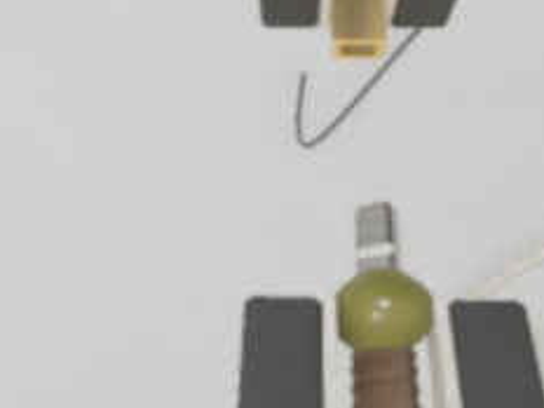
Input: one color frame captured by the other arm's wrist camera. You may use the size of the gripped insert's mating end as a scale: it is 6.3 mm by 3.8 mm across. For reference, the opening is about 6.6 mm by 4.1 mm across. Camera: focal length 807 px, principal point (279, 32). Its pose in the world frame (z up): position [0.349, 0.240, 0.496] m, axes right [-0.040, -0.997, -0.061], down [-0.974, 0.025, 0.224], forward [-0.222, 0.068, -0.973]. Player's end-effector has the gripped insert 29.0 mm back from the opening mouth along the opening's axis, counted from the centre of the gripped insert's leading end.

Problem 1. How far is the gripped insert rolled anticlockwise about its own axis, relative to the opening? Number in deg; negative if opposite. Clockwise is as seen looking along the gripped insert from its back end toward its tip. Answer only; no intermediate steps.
28
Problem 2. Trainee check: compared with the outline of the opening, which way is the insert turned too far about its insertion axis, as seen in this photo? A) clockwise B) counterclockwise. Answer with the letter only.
B
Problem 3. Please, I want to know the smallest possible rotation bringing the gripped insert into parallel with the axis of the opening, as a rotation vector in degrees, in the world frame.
[0, -5, 0]
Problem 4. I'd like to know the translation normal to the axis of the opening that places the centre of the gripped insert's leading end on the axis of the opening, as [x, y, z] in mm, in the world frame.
[-1.4, 1.6, -1.4]
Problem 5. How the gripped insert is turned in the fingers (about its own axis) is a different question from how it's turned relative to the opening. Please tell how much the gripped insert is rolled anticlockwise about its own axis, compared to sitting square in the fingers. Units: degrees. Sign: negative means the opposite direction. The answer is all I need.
28
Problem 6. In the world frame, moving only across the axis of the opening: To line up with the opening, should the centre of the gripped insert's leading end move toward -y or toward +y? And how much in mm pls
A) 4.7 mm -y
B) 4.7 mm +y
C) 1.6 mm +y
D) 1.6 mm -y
C
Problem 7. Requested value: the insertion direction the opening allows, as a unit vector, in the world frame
[0.72, 0.00, -0.70]
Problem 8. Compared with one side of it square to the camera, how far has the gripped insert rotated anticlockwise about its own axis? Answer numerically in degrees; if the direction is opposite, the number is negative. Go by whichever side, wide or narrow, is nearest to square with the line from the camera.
22
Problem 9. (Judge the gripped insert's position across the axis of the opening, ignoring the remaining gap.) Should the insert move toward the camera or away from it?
away
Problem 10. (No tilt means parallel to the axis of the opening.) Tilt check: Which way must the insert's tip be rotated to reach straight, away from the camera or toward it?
The tip must be rotated 5° toward the camera.
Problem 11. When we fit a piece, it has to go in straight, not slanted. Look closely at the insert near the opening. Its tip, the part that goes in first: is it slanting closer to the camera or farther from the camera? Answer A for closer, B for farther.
B
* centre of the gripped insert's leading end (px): (375, 207)
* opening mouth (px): (358, 50)
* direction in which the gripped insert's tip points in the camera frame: [0.02, -0.81, 0.59]
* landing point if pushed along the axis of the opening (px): (367, 43)
